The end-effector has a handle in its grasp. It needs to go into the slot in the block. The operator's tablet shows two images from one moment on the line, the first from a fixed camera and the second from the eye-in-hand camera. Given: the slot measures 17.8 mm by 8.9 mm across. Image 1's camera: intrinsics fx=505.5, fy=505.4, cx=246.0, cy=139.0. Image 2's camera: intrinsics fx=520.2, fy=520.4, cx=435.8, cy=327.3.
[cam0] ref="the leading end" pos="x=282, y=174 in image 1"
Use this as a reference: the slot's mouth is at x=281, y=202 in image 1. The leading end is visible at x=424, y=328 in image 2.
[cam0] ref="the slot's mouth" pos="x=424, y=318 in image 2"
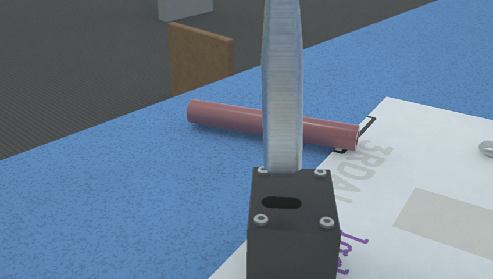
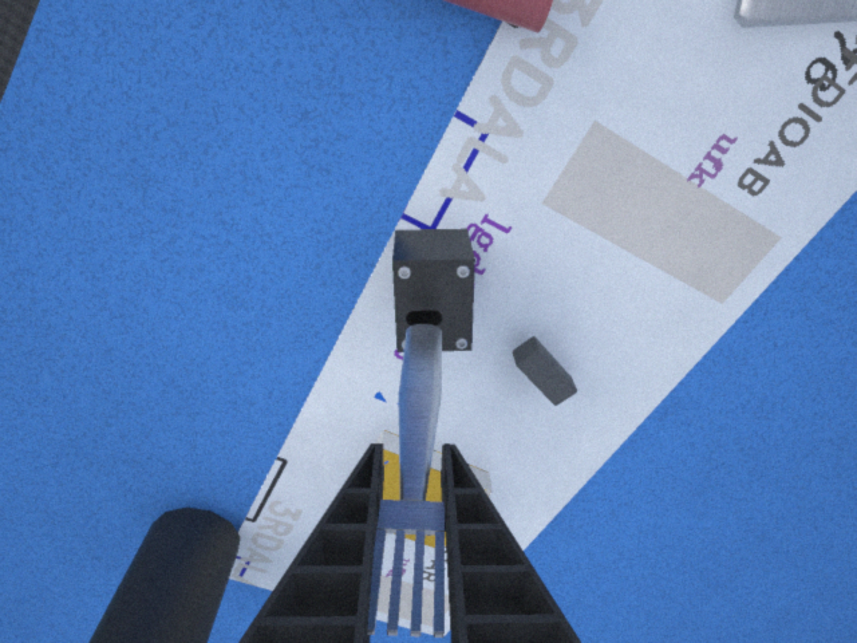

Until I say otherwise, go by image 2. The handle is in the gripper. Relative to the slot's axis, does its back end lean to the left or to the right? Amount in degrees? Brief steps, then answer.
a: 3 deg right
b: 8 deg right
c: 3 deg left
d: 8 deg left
Leading end at x=424, y=328
50 mm back along its center line: x=419, y=395
If it were straight, that would be at x=426, y=394
The difference has a component of 6.1 px to the left
At about 2.65 px/mm, that's 6.1 / 2.65 = 2.3 mm
Its back end leans asin(2.3 / 50) = 3° that way, so its leading end points to the right
Answer: c
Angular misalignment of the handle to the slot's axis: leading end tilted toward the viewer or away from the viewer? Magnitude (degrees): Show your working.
If it were straight, the handle would be seen about 30° from end-on
It's seen about 30° from end-on
Its back end leans 30 - 30 = 0°
Answer: 0 deg
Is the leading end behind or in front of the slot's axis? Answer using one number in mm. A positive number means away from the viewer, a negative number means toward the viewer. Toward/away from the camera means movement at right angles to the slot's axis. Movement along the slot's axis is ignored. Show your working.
Image 2: leading end at x=424, y=328, slot at x=424, y=318
Image 1: leading end at x=282, y=174, slot at x=281, y=202
Let g be the gap along the axis, d the offset away from image 2's camera, and s the offset to the right in image 2
s ≈ 0.0 mm
In image 2 it looks 4.6 mm out along the axis: 0.48 g + 0.88 d = 4.6
In image 1 it looks 11.9 mm out along the axis: 0.82 g - 0.57 d + 0.02 s = 11.9
Solving: g = 13.2 mm, d = -1.9 mm
Answer: -1.9
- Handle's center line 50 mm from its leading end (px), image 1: x=282, y=63
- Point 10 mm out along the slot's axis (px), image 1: x=282, y=183
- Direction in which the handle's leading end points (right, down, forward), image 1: [0.04, 0.88, 0.47]
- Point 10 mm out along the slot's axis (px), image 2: x=424, y=328
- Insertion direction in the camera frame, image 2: [-0.03, -0.50, 0.87]
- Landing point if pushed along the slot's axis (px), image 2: x=424, y=315
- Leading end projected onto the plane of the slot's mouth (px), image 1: x=281, y=200
